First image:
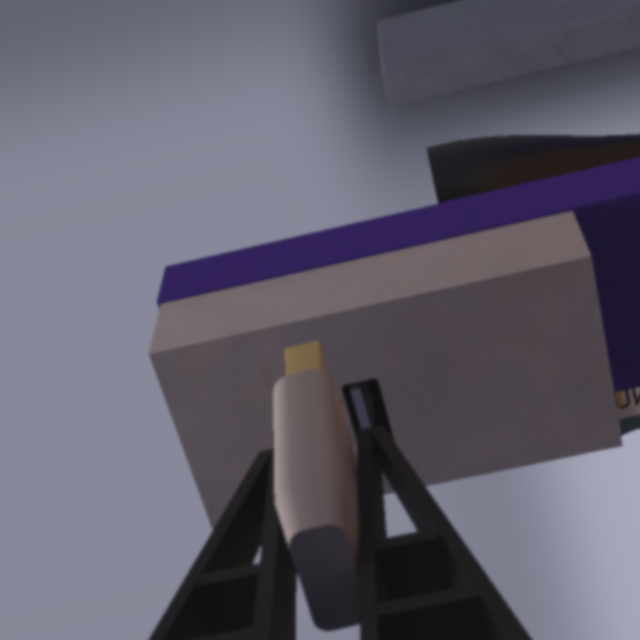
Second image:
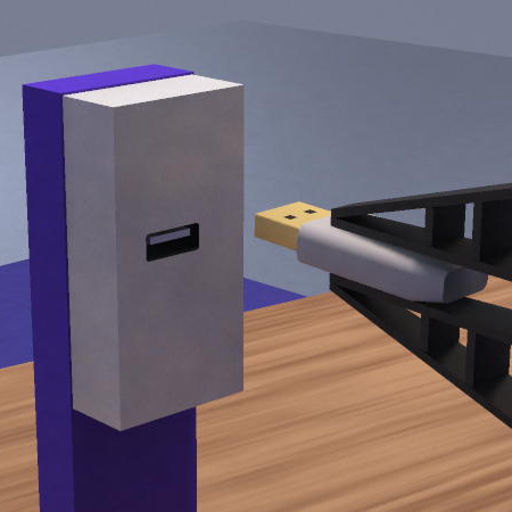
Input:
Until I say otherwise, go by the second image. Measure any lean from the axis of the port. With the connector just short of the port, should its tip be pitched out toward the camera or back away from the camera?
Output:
Back away from the camera
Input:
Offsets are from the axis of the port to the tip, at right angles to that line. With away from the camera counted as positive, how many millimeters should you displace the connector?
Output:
-12 mm
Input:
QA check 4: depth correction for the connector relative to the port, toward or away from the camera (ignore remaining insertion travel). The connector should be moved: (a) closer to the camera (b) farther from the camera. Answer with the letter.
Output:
a
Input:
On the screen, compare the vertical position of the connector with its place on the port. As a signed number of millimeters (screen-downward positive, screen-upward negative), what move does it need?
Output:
+10 mm
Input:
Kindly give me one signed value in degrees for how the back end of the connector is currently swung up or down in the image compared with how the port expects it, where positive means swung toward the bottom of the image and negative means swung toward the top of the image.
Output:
+2°
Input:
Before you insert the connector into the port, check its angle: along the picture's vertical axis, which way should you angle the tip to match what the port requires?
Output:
Down
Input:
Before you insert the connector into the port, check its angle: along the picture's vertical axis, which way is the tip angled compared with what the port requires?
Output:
Up
